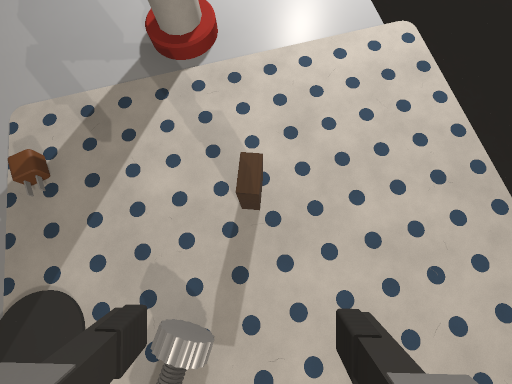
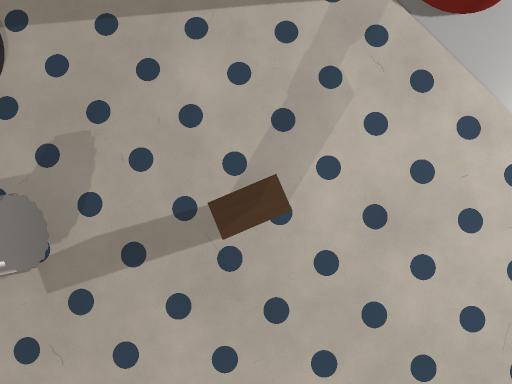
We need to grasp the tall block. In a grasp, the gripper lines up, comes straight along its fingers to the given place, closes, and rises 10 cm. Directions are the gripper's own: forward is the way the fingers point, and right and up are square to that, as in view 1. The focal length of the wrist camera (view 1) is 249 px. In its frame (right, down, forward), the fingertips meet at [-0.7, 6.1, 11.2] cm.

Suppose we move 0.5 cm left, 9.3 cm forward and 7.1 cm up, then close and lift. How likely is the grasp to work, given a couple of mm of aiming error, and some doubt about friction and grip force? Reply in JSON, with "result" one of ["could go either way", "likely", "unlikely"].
{"result": "likely"}
